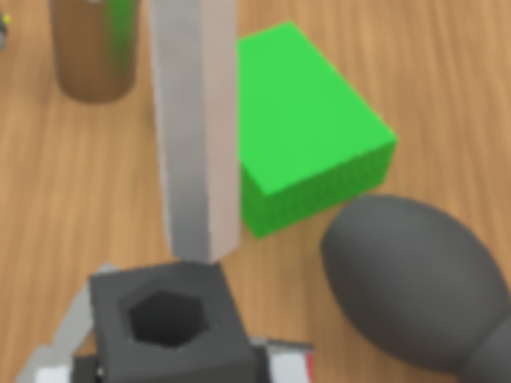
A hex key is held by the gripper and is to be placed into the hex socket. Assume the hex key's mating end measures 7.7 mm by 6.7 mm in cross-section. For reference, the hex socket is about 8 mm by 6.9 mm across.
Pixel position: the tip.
(201, 242)
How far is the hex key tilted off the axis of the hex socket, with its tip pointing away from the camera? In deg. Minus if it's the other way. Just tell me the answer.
0.2
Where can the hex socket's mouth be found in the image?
(167, 312)
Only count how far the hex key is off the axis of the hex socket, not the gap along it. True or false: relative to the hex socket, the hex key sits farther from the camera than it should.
True
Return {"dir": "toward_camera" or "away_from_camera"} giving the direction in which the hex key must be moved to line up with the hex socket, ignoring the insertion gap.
{"dir": "toward_camera"}
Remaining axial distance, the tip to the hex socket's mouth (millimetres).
0 mm
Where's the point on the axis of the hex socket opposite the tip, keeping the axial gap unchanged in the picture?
(167, 310)
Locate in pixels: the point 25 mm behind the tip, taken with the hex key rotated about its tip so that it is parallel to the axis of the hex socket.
(198, 9)
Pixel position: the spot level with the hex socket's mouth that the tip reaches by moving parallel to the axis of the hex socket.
(201, 244)
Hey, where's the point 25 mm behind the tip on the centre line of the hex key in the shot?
(191, 10)
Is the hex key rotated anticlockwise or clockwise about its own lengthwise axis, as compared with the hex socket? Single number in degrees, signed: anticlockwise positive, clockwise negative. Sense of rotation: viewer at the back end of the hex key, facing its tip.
0.3
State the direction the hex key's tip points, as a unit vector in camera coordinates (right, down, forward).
[0.05, 0.78, 0.63]
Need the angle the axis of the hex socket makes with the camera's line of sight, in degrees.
45.9 degrees
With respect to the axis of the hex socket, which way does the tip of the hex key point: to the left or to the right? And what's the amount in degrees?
right, 1.3 degrees
